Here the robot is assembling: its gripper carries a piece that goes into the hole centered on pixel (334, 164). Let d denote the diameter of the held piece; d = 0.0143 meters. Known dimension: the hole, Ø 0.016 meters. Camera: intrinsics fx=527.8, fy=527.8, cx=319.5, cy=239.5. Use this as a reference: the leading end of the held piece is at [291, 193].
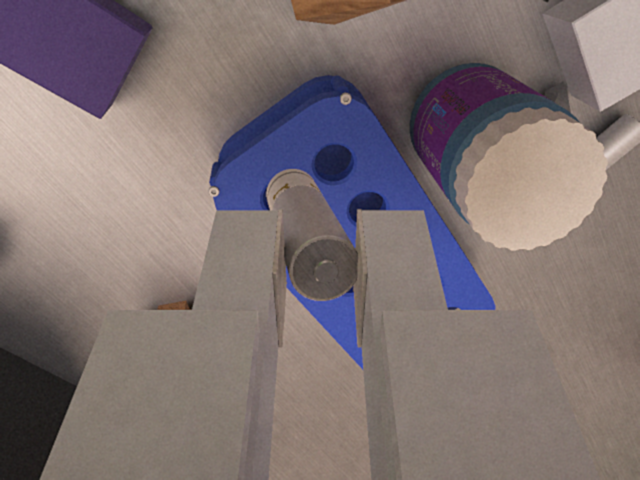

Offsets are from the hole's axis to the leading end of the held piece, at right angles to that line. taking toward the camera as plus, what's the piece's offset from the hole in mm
+21.1 mm
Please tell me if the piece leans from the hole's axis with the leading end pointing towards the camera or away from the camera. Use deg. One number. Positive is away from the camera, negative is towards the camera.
7
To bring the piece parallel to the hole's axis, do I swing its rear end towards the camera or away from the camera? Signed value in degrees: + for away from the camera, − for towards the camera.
7
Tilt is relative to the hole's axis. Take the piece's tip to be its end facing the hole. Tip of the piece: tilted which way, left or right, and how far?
6° to the left
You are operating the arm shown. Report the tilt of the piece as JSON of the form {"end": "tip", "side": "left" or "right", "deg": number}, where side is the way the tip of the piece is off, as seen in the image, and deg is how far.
{"end": "tip", "side": "left", "deg": 6}
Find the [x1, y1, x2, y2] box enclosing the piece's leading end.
[266, 168, 316, 217]
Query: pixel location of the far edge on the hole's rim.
[338, 182]
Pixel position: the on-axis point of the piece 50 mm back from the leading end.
[325, 269]
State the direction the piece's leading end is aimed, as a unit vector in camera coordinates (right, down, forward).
[-0.18, -0.38, 0.91]
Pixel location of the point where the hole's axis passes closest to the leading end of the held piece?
[359, 242]
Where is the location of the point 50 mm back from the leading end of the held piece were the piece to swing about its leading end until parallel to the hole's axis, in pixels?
[305, 301]
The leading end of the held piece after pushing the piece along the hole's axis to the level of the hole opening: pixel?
[283, 123]
